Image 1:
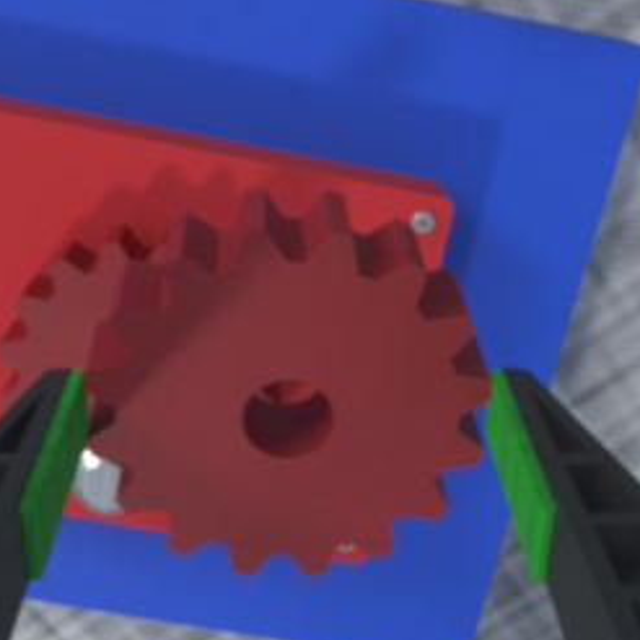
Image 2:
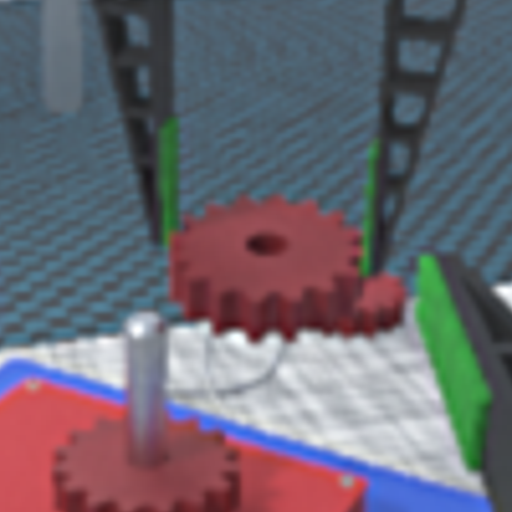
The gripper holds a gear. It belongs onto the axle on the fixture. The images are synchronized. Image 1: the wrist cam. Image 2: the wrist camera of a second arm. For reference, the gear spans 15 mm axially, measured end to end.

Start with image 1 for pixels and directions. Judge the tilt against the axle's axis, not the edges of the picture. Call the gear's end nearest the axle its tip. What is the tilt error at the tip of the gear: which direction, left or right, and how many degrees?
Left, 3°
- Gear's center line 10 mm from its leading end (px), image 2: (266, 258)
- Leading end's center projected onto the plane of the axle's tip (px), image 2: (265, 302)
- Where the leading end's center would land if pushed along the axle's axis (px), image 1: (285, 356)
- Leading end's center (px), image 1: (285, 367)
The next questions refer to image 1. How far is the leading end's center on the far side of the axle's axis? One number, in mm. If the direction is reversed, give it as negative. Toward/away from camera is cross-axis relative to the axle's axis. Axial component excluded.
-27.4
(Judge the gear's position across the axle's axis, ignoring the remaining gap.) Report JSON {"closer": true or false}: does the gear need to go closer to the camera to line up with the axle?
{"closer": false}
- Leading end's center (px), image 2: (265, 287)
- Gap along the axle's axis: 4.8 mm
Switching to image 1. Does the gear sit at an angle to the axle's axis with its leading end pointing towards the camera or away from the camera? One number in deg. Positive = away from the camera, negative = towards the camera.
-9
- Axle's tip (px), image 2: (146, 318)
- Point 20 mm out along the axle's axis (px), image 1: (86, 548)
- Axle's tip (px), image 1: (106, 486)
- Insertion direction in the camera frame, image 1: [0.00, -0.39, 0.92]
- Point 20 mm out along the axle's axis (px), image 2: (146, 253)
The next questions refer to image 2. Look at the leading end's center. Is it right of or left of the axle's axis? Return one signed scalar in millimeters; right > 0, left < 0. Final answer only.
33.8
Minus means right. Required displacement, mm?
33.8 mm
